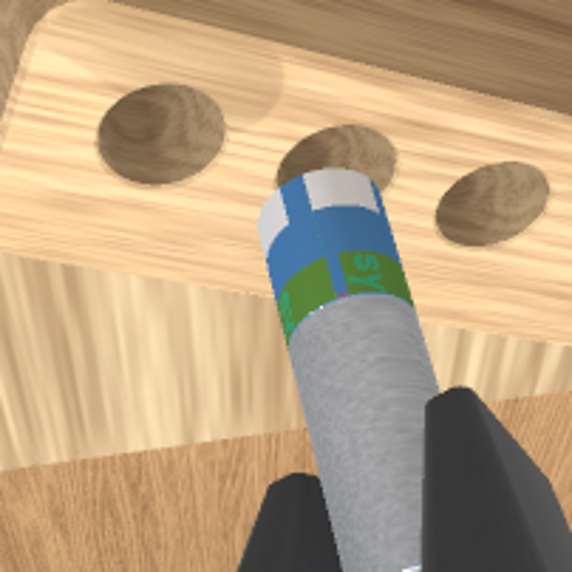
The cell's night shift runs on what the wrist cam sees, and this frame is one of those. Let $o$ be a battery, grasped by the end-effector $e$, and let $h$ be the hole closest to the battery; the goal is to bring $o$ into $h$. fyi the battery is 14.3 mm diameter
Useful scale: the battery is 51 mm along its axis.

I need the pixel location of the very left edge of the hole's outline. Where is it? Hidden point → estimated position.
(278, 193)

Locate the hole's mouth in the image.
(337, 175)

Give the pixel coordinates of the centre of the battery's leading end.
(319, 212)

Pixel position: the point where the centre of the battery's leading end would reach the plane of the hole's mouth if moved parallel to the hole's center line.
(300, 140)

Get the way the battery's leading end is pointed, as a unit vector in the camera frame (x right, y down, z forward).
[-0.19, -0.88, 0.43]

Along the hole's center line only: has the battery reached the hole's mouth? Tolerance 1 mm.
no

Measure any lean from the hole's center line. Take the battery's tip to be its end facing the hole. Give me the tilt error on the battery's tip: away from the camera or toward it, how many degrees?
Toward the camera, 2°

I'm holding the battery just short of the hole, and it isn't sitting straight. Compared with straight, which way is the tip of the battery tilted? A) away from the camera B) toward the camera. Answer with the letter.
B

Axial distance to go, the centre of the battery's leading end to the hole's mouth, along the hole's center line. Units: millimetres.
11.5 mm

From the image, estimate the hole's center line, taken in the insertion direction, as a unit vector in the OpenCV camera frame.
[-0.17, -0.87, 0.46]

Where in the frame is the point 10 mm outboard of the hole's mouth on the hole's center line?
(353, 237)

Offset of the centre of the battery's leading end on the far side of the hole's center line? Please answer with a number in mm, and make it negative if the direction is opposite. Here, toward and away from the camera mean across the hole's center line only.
-7.2

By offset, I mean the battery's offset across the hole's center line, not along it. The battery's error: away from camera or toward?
Toward the camera.

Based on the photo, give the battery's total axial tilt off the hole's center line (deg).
2°
